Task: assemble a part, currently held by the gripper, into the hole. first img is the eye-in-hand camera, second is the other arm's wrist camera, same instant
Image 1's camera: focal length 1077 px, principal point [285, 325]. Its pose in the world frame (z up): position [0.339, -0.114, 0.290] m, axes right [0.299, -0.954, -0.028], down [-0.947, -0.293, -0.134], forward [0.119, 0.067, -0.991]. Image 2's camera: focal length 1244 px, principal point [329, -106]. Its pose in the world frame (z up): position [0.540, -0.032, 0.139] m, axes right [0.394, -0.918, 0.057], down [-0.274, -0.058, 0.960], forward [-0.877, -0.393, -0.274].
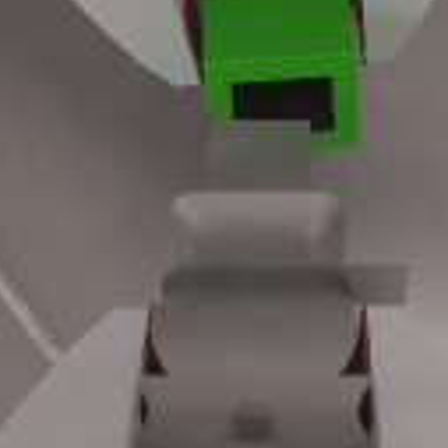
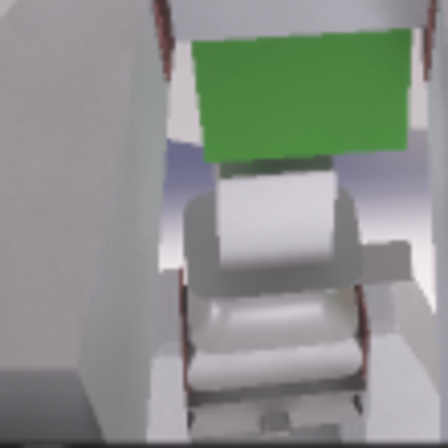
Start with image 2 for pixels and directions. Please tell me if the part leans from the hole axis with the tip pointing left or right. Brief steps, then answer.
Tip at [273, 145]
50 mm back along its center line: [270, 345]
If it were straight, that would be at [286, 345]
The difference has a component of 15.3 px left
At about 6.39 px/mm, that's 15.3 / 6.39 = 2.4 mm
Its tail end leans asin(2.4 / 50) = 3° that way, so its tip points right
So: right
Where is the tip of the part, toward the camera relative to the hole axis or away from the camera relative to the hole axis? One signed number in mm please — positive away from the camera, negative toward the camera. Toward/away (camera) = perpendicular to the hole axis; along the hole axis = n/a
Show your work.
Image 2: tip at [273, 145], hole at [302, 97]
Image 1: tip at [261, 143], hole at [283, 107]
Let g be the gap along the axis, d the offset away from image 2's camera, and s the offset to the right in image 2
s ≈ -3.9 mm
In image 2 it looks 6.0 mm out along the axis: 0.65 g - 0.76 d - 0.01 s = 6.0
In image 1 it looks 5.3 mm out along the axis: 0.61 g + 0.79 d = 5.3
Solving: g = 8.9 mm, d = -0.2 mm
So: -0.2
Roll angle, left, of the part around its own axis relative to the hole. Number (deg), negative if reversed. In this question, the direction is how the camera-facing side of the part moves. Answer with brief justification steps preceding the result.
Across its tip, its midline runs from [217, 149] to [329, 140]
Matched to the hole, that would run from [217, 147] to [329, 143]
So it's rolled about 3° right
So: -3
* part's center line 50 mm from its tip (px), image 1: [255, 396]
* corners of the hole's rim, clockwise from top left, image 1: [229, 83], [333, 75], [334, 130], [235, 137]
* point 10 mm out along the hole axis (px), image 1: [286, 146]
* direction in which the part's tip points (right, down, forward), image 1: [0.00, -0.75, 0.66]
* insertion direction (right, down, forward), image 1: [-0.05, -0.75, 0.66]
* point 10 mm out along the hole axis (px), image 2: [303, 147]
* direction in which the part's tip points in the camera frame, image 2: [0.04, -0.76, -0.65]
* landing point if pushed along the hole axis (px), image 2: [270, 100]
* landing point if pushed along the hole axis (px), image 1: [259, 108]
